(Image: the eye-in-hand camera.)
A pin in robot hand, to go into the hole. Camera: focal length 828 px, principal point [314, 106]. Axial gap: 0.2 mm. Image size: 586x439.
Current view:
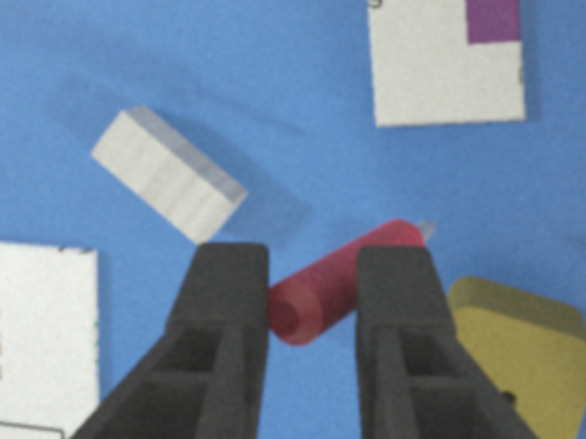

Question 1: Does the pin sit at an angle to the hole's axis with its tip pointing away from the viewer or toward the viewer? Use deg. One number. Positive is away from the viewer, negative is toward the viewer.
1

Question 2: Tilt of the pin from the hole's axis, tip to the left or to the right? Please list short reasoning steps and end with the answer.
Tip at [435, 223]
50 mm back along its center line: [294, 311]
If it were straight, that would be at [419, 333]
The difference has a component of 126.9 px to the left
At about 8.16 px/mm, that's 126.9 / 8.16 = 15.6 mm
Its back end leans asin(15.6 / 50) = 18° that way, so its tip points to the right
Answer: right

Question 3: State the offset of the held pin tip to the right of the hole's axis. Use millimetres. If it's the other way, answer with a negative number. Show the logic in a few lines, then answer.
Tip at [435, 223], hole at [506, 401]
Gap along the axis ≈ 0.2 mm
Pushed straight in, it lands at [435, 222]
Its miss has a component of 69.2 px to the left
Scale that way ≈ 5.7 px/mm
Offset = 69.2 / 5.7 = 12.1 mm
Answer: -12.1

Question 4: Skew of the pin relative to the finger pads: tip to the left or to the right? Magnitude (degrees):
28° right

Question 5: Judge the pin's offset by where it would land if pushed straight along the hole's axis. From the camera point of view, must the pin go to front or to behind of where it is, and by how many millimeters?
To behind, 32.8 mm
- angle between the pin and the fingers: 28°
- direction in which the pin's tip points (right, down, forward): [0.48, -0.10, 0.87]
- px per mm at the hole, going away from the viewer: 5.3
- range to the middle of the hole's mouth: 16.2 cm
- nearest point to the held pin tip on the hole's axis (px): [506, 402]
